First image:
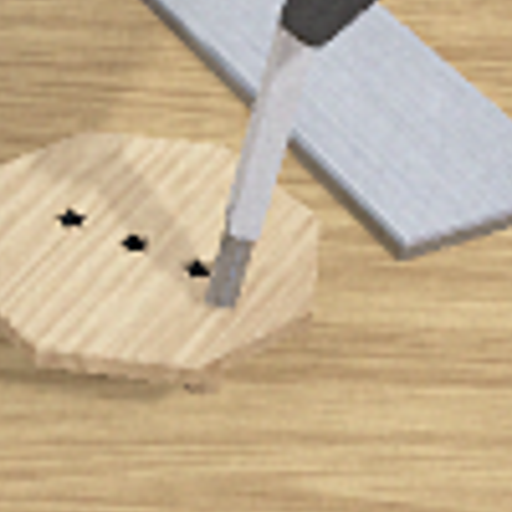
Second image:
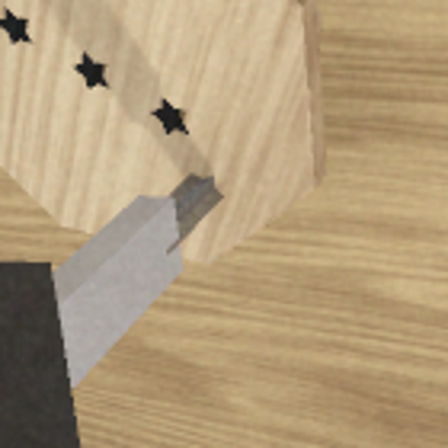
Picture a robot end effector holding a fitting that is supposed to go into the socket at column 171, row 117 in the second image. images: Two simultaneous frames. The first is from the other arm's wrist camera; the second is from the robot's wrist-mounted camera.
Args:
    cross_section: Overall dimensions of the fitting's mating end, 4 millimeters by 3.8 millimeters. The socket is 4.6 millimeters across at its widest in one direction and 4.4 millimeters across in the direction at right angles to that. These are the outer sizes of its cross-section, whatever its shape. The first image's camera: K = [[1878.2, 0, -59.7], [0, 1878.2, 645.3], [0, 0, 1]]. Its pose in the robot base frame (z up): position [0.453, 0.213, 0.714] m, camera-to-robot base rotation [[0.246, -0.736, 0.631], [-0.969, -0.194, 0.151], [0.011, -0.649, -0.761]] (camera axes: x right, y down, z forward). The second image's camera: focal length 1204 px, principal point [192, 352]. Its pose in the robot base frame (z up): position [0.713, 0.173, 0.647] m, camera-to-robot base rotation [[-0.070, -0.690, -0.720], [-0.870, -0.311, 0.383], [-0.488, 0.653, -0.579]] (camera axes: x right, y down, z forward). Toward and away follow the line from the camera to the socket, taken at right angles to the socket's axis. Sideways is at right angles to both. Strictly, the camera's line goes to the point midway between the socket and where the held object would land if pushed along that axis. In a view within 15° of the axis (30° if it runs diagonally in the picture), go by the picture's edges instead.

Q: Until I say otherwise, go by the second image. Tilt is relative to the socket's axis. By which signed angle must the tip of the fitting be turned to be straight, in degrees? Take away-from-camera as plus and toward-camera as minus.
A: -15°
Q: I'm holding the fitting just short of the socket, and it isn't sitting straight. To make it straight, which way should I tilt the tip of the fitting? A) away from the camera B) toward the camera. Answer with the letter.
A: B
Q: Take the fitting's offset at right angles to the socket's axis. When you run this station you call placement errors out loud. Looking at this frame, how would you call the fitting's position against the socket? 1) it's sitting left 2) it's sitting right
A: 2
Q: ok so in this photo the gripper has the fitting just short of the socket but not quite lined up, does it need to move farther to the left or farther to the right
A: farther to the left
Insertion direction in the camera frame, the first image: [-0.01, 0.65, 0.76]
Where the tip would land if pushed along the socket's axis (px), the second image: [209, 185]
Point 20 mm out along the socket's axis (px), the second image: [56, 242]
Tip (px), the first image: [218, 304]
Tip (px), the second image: [205, 189]
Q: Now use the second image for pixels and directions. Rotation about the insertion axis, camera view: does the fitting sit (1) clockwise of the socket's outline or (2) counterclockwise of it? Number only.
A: 2
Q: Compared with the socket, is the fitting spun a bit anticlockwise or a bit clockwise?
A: anticlockwise
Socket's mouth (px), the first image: [197, 268]
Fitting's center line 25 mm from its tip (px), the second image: [87, 305]
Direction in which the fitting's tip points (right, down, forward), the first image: [-0.17, 0.79, 0.59]
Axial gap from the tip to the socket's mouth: 1 mm
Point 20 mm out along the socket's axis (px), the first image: [217, 132]
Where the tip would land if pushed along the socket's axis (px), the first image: [218, 308]
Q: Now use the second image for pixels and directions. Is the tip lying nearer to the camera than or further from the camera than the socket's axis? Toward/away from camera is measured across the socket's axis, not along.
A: Further
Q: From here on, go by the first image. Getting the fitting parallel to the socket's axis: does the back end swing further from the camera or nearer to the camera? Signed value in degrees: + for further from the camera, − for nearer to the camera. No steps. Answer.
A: -14
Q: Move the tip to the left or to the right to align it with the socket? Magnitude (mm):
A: Left, 3 mm
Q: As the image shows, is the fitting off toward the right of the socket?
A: Yes
